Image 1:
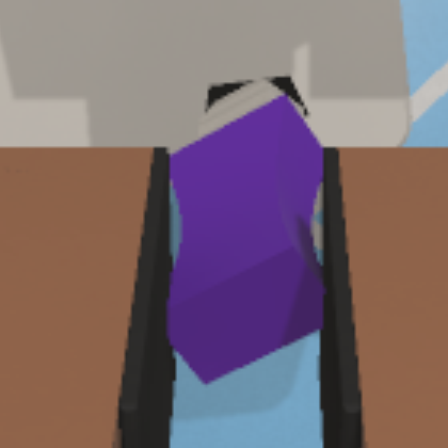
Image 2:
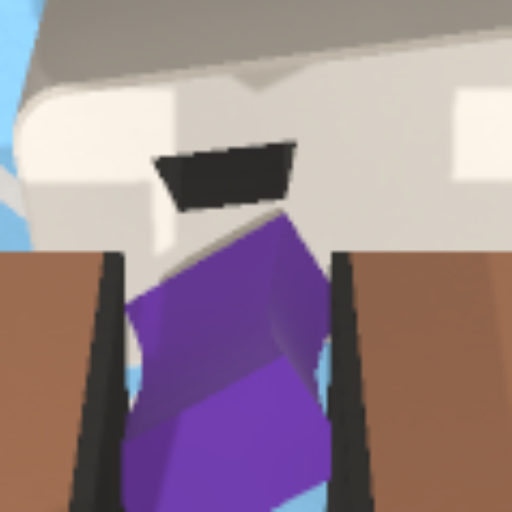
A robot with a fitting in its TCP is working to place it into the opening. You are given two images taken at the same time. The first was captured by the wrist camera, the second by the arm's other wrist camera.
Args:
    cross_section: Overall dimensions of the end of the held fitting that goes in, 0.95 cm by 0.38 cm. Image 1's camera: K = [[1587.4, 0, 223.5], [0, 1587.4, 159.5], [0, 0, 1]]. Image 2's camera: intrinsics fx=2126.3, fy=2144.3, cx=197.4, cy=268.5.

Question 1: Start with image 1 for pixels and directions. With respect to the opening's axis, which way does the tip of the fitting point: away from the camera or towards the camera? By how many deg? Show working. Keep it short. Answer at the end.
If it were straight, the fitting would be seen about 25° from end-on
It's seen about 30° from end-on
Its tail end leans 30 - 25 = 5° away from the camera, so its tip points towards the camera
Answer: towards, 5°
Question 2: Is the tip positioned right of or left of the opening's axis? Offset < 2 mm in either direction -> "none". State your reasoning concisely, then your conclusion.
Tip at (245, 99), opening at (252, 101)
Gap along the axis ≈ 5.5 mm
Pushed straight in, it lands at (245, 74)
Its miss has a component of 7.3 px left
Scale that way ≈ 10.79 px/mm
Offset = 7.3 / 10.79 = 0.7 mm
Answer: none
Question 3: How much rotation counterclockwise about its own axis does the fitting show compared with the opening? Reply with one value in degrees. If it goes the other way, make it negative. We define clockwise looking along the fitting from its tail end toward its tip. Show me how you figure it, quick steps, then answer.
Across its tip, its midline runs from (217, 114) to (273, 84)
Matched to the opening, that would run from (212, 103) to (278, 95)
So it's rolled about 24° counterclockwise
Answer: 24
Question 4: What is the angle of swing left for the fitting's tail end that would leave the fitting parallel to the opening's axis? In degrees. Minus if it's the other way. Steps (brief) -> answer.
Tip at (245, 99)
30 mm back along its center line: (247, 305)
If it were straight, that would be at (241, 273)
The difference has a component of 6.9 px right
At about 13.73 px/mm, that's 6.9 / 13.73 = 0.5 mm
Its tail end leans asin(0.5 / 30) = 1° that way, so its tip points left
Answer: 1
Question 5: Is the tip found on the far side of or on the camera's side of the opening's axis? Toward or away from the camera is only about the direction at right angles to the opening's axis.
camera's side
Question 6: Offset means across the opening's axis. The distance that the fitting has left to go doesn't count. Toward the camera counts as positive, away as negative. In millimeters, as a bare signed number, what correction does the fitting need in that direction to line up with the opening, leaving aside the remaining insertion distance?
-2.7
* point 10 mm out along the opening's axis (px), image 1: (252, 149)
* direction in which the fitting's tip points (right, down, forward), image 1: [0.01, -0.53, 0.85]
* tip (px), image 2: (236, 249)
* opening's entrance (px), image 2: (228, 177)
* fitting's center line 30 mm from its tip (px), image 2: (225, 450)
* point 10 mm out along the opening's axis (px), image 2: (226, 242)
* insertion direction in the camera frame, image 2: [0.02, -0.45, 0.89]
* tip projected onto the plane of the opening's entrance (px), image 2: (237, 213)
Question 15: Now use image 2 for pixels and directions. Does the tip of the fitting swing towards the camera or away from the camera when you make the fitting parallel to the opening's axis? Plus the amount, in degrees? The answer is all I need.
towards, 5°
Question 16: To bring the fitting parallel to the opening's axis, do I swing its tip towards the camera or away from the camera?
towards
